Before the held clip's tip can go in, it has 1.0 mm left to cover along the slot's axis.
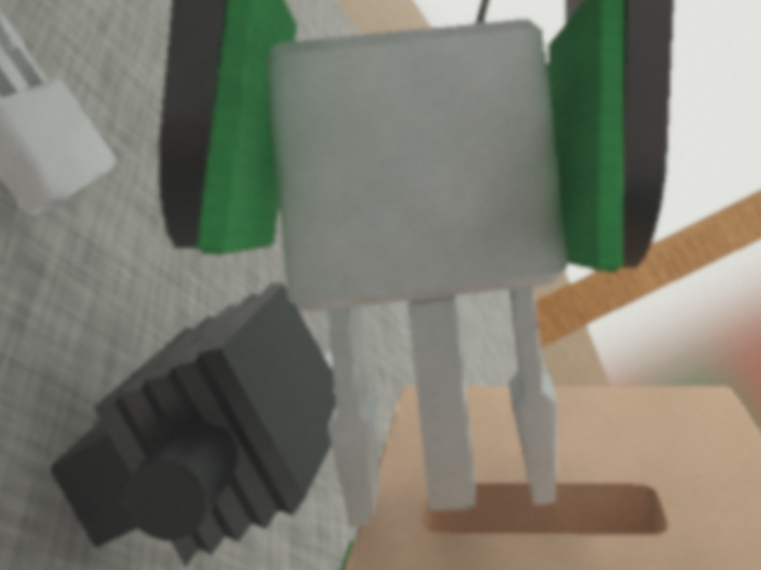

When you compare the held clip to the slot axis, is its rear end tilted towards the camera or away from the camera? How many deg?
2° away
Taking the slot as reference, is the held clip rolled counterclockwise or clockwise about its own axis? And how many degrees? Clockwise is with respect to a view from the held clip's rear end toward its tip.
3° counterclockwise
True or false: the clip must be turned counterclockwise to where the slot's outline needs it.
False
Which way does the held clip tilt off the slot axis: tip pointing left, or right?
Right
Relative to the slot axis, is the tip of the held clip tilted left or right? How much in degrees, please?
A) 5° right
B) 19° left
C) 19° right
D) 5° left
A
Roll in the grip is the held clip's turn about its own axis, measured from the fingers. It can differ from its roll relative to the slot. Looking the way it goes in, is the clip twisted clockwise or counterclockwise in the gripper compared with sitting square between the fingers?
It's twisted clockwise in the gripper.
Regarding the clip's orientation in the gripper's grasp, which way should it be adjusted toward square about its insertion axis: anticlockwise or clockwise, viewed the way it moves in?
Anticlockwise
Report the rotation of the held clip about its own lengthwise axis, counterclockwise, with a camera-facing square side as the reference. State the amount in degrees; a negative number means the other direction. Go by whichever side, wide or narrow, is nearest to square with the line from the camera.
-4
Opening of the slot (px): x=543, y=507
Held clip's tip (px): x=453, y=494
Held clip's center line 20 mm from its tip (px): x=428, y=255
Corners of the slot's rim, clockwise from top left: x=428, y=482, x=654, y=483, x=672, y=535, x=419, y=532
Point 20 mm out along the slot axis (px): x=541, y=268
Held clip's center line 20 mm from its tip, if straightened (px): x=450, y=256
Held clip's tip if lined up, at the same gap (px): x=543, y=494
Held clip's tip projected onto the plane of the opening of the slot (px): x=453, y=506
